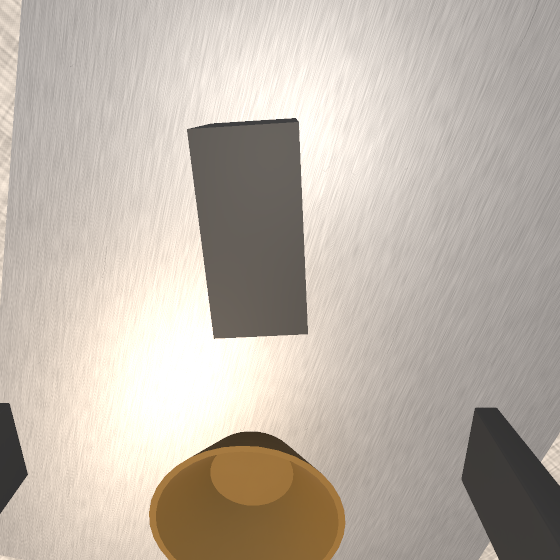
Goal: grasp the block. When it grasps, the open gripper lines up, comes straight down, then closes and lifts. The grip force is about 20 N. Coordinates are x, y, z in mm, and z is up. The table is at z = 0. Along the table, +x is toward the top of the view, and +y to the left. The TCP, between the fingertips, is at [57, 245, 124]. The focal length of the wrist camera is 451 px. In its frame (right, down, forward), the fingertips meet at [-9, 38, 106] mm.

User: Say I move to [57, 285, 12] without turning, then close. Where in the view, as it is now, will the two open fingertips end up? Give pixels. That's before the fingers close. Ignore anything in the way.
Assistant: [66, 275] and [292, 276]

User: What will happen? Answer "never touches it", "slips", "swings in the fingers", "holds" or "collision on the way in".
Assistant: collision on the way in
